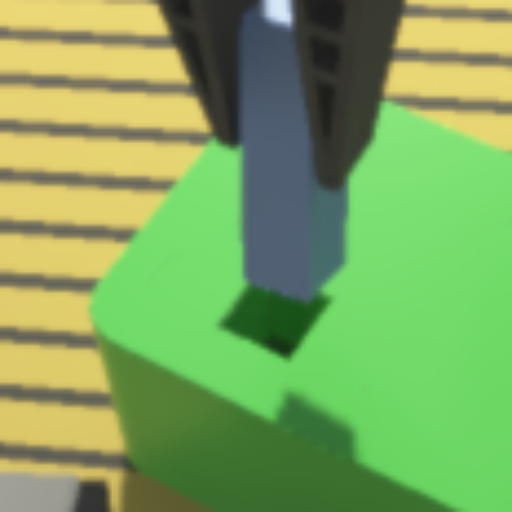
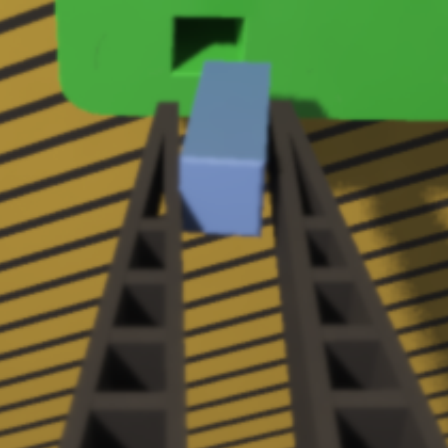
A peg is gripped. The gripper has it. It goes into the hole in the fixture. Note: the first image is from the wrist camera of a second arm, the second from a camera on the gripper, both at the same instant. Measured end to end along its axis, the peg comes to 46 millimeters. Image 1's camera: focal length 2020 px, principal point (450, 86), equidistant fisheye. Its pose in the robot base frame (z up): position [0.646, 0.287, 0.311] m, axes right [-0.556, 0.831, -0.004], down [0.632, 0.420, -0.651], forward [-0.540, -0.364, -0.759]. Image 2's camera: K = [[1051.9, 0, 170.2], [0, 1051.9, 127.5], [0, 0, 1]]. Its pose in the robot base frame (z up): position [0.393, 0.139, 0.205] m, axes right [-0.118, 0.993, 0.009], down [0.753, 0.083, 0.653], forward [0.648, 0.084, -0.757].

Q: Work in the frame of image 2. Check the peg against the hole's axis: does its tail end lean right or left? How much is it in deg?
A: Left, 5°

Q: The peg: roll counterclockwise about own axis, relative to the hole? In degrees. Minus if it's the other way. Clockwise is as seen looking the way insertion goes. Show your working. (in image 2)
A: Across its leading end, its midline runs from (207, 90) to (265, 93)
Matched to the hole, that would run from (207, 89) to (265, 94)
So it's rolled about 2° counterclockwise
Answer: 2

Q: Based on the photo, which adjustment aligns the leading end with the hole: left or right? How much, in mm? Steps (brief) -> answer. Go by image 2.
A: Leading end at (236, 92), hole at (208, 47)
Gap along the axis ≈ 13.7 mm
Pushed straight in, it lands at (232, 47)
Its miss has a component of 24.0 px right
Scale that way ≈ 5.25 px/mm
Offset = 24.0 / 5.25 = 4.6 mm
Answer: Left, 4.6 mm

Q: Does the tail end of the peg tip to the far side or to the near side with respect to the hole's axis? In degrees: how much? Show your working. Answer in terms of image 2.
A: If it were straight, the peg would be seen about 39° from end-on
It's seen about 19° from end-on
Its tail end leans 39 - 19 = 20° to the near side, so its leading end points to the far side
Answer: Near side, 20°
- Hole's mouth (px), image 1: (275, 313)
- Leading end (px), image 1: (294, 275)
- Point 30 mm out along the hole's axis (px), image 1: (260, 199)
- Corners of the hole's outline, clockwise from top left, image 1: (262, 268), (331, 299), (289, 359), (219, 326)
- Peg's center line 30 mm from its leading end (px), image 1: (296, 105)
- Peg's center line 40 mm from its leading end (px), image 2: (223, 181)
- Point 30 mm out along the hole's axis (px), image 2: (214, 152)
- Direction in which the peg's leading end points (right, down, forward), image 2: [0.10, -0.36, 0.93]
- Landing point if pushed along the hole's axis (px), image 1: (300, 324)

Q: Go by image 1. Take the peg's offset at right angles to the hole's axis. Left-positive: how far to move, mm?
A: 3.7 mm

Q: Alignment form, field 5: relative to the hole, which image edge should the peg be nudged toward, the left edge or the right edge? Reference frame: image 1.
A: Left edge
